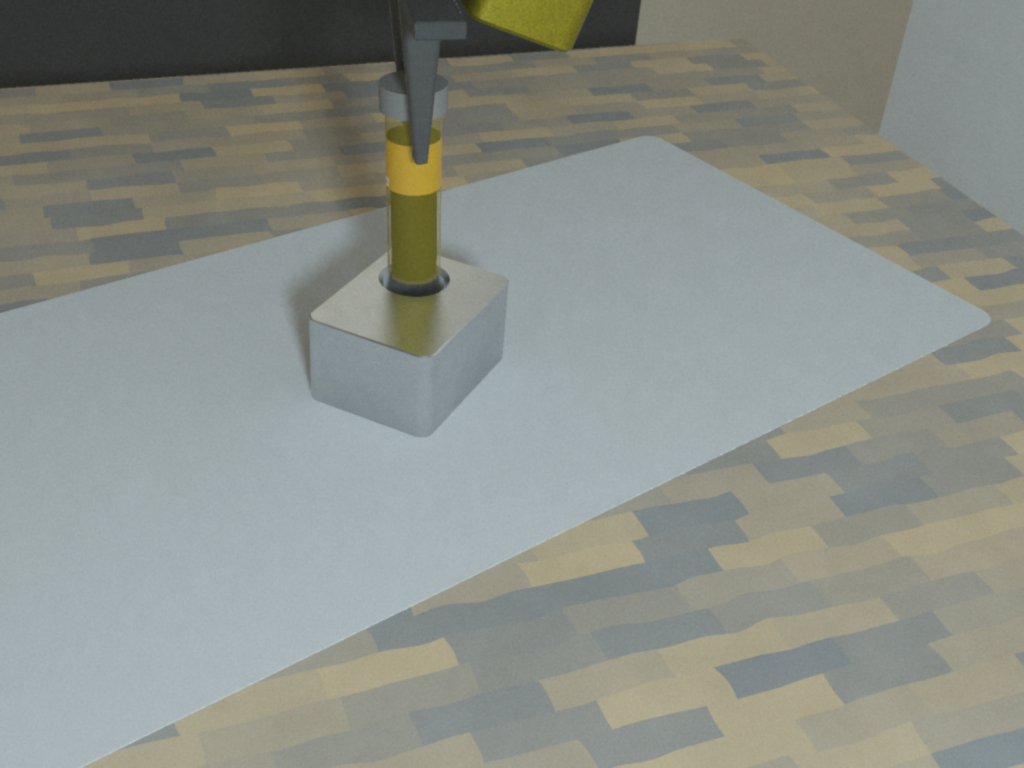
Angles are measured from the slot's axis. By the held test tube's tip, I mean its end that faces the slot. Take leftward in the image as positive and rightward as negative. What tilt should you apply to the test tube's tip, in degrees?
2°
